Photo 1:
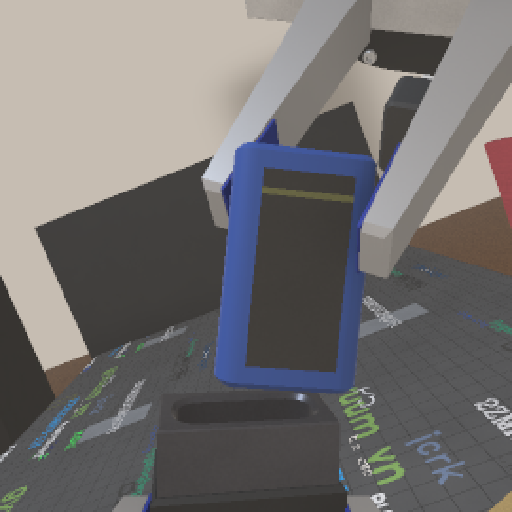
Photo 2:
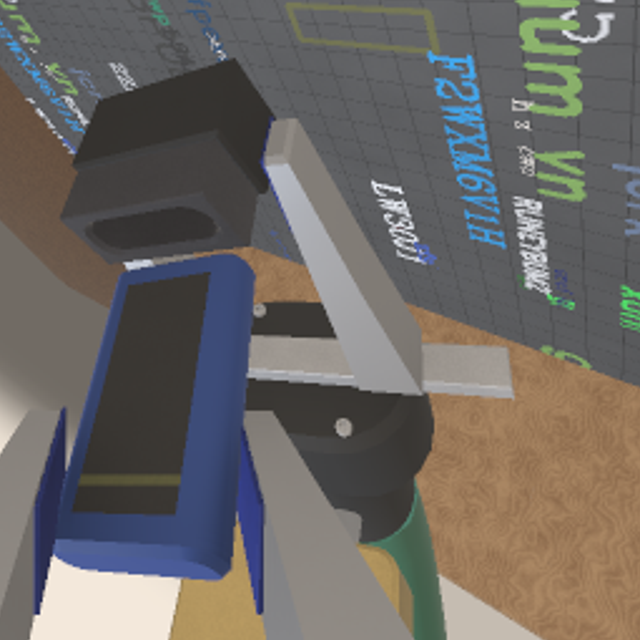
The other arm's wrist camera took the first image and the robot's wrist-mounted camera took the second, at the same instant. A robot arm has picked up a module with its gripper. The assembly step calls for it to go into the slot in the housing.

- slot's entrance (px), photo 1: x=245, y=406
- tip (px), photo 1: x=283, y=383
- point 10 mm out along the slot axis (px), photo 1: x=245, y=364
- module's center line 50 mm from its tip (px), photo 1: x=305, y=157
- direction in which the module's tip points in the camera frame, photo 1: [-0.10, 0.99, 0.04]
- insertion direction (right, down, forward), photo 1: [-0.01, 1.00, 0.09]
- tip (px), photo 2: x=185, y=273
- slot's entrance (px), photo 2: x=150, y=233
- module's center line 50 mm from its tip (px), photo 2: x=135, y=556
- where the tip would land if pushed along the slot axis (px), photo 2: x=192, y=243
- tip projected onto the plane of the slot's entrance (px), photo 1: x=282, y=415
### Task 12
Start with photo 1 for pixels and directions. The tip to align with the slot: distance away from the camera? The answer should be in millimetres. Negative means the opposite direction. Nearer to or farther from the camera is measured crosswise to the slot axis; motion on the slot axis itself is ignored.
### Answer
+4
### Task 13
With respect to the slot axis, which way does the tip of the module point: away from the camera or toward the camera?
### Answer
toward
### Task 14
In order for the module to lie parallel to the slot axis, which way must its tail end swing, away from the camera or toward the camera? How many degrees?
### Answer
toward, 4°
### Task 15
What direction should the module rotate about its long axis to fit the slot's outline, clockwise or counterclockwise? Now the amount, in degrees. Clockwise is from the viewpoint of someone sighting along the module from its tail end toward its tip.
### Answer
counterclockwise, 2°
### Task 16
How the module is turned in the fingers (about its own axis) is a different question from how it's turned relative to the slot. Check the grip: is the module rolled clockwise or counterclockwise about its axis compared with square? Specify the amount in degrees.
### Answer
counterclockwise, 31°
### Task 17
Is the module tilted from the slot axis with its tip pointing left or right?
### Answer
left
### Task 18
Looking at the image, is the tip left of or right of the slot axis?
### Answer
right
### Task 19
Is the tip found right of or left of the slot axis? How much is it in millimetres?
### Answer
right, 9 mm
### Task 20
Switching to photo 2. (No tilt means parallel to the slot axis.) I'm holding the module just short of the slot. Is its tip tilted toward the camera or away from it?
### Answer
Away from the camera.
